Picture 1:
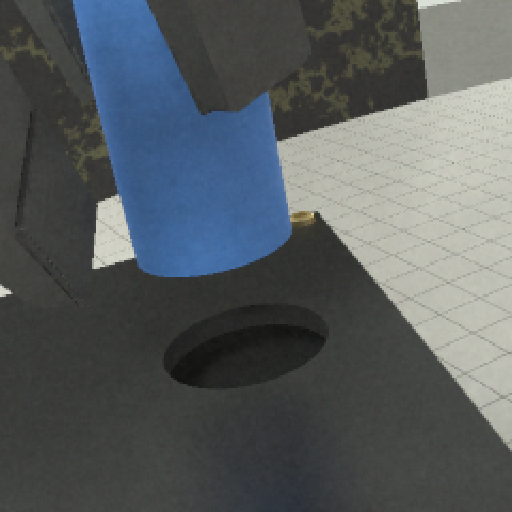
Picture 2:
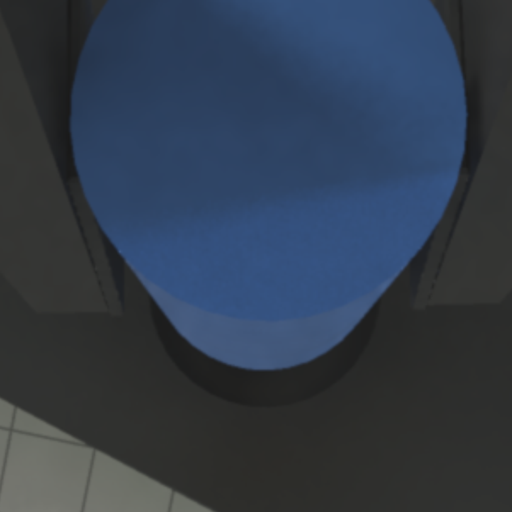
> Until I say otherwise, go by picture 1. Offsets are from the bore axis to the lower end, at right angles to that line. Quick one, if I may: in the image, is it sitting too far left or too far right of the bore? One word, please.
left

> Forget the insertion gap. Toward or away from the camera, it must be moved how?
Away from the camera

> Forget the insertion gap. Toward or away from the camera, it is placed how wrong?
Too much toward the camera
